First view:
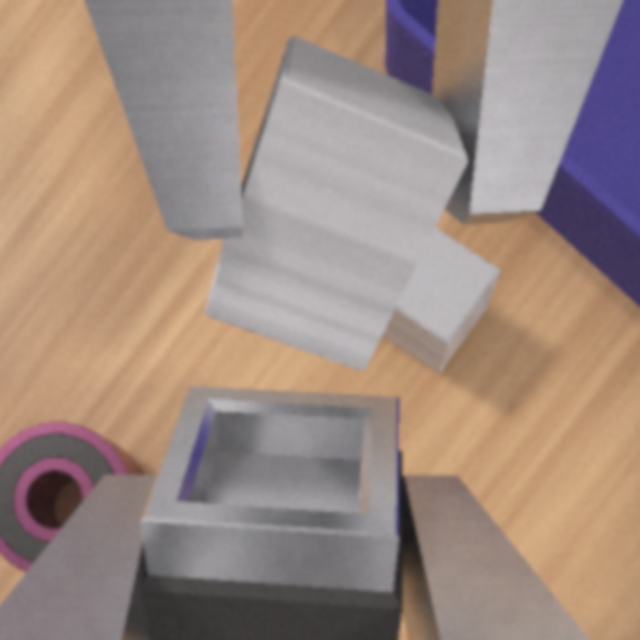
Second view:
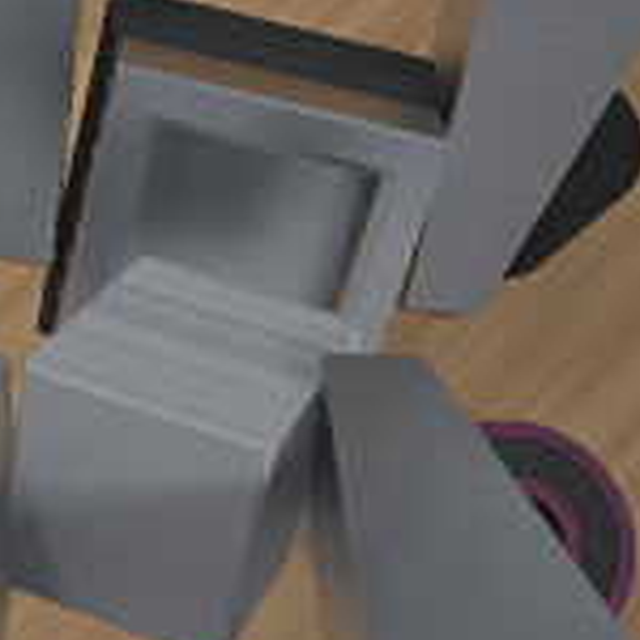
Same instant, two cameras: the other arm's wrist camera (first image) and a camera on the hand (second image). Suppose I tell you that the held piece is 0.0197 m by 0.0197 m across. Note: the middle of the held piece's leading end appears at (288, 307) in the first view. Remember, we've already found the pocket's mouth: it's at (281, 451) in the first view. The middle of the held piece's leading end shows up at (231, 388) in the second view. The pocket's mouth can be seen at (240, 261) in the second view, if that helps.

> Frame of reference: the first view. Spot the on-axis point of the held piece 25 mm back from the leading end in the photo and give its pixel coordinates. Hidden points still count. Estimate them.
(370, 100)
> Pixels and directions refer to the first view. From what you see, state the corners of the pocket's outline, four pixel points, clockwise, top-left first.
(215, 403), (364, 411), (358, 506), (187, 496)
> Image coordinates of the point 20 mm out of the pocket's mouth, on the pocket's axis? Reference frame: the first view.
(280, 314)
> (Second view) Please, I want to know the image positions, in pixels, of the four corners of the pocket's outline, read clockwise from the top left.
(157, 128), (384, 181), (316, 384), (105, 337)
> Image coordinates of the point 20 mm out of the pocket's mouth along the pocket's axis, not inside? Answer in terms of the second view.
(249, 353)
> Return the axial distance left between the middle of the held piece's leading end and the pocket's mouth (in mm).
18.9 mm
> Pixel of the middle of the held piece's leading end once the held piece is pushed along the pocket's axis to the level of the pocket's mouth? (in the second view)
(224, 298)
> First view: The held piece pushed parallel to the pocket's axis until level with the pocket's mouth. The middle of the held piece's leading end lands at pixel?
(288, 434)
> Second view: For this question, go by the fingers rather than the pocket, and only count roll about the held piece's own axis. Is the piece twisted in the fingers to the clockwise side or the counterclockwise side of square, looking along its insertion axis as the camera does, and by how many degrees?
the clockwise side, 11 degrees
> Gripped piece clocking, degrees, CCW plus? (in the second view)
-11°
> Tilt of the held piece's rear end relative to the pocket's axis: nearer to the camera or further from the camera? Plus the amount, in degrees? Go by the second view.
nearer, 6°
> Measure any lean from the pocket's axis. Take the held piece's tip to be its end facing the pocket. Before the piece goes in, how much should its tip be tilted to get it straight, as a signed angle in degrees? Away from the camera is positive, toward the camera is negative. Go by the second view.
-6°
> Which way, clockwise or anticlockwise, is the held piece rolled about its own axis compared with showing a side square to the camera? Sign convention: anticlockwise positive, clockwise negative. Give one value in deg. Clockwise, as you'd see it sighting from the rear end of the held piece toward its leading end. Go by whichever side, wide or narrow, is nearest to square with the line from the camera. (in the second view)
23
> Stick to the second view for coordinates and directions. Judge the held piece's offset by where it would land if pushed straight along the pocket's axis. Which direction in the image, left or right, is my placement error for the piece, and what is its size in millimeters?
Left, 1.8 mm
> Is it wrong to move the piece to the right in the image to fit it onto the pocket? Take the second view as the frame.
No
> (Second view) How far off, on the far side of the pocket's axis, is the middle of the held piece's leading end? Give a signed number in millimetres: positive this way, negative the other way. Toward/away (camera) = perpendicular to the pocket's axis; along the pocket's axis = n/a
3.7
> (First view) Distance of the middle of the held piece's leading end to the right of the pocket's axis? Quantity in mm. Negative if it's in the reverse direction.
0.9
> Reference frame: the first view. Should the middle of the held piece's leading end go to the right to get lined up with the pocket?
no
